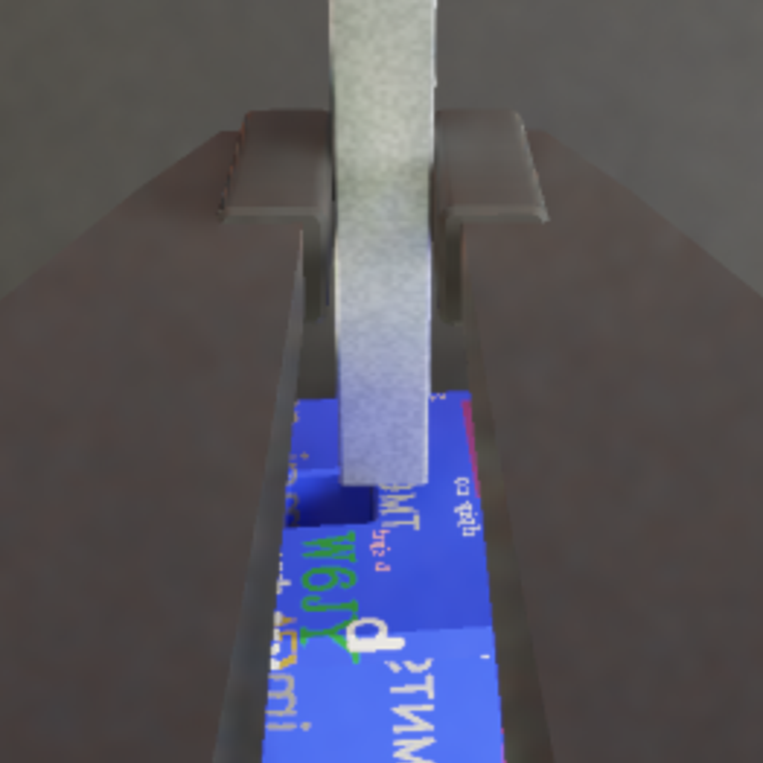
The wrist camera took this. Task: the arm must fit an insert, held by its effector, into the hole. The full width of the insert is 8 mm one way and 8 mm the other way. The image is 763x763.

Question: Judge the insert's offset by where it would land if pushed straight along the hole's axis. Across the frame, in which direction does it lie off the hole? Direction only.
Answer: right
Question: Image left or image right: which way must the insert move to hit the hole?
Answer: Image left
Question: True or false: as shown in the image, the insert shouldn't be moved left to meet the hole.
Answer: False
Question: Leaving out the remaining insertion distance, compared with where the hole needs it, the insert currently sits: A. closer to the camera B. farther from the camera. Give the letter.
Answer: B
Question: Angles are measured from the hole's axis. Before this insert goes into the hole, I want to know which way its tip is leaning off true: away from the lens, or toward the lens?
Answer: Away from the lens
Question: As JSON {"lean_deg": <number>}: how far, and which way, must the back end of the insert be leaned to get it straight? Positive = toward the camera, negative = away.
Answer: {"lean_deg": -17.1}
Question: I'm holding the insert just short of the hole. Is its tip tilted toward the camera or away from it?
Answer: Away from the camera.
